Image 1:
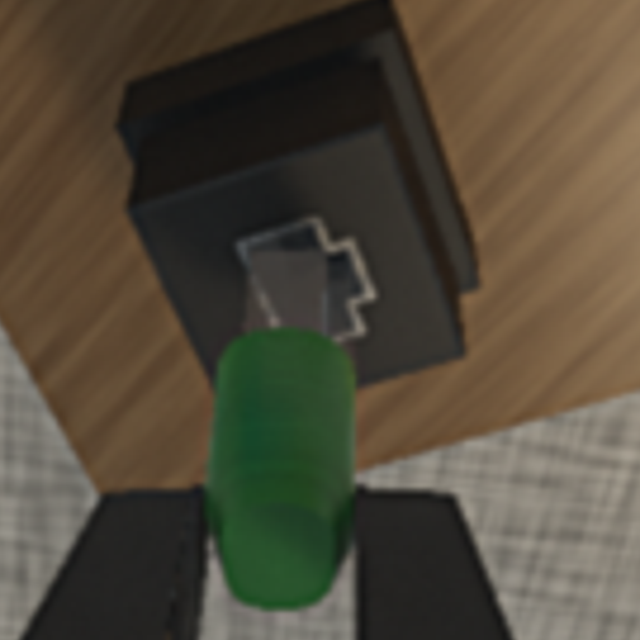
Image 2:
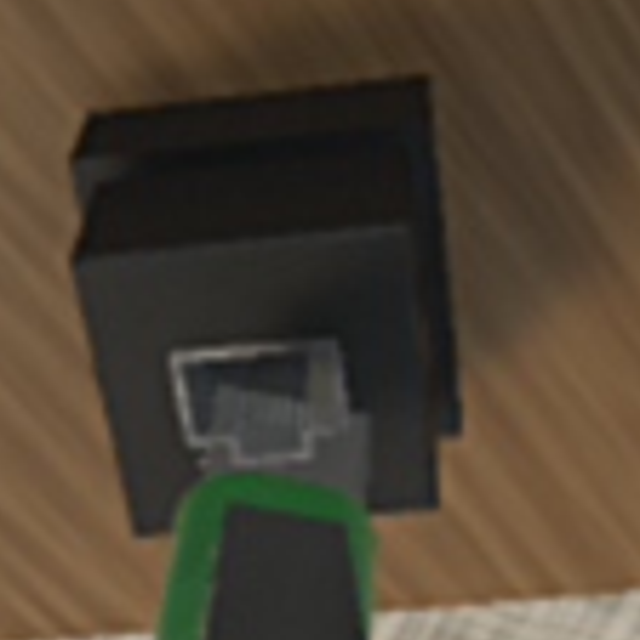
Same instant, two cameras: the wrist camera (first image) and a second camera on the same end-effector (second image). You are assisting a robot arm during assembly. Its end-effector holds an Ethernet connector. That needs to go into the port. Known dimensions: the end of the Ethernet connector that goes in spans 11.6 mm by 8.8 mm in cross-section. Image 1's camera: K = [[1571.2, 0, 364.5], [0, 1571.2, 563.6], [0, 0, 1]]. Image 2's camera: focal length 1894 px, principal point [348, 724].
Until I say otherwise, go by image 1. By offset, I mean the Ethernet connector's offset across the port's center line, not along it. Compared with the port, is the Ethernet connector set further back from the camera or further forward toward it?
Further forward

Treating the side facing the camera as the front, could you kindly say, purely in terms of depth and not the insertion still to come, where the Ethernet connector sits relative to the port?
In front of it

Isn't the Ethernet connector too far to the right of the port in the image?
No

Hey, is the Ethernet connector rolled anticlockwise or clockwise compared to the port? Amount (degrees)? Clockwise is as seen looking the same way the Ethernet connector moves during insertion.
clockwise, 19°

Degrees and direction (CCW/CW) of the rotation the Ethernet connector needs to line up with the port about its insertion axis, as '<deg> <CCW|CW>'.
19 CCW
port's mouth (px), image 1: [301, 288]
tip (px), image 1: [291, 305]
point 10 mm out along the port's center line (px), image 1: [299, 343]
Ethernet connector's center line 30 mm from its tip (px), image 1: [281, 505]
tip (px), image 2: [286, 436]
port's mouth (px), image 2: [261, 392]
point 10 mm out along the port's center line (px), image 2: [252, 455]
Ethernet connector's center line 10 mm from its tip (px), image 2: [278, 504]
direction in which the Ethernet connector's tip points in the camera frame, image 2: [0.03, -0.62, 0.79]
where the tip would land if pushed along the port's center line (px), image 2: [291, 391]
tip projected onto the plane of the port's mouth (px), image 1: [293, 266]

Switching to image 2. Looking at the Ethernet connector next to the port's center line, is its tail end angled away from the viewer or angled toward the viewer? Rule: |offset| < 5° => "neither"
neither

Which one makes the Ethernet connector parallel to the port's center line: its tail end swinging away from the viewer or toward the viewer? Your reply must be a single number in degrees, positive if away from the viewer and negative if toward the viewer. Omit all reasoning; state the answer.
0
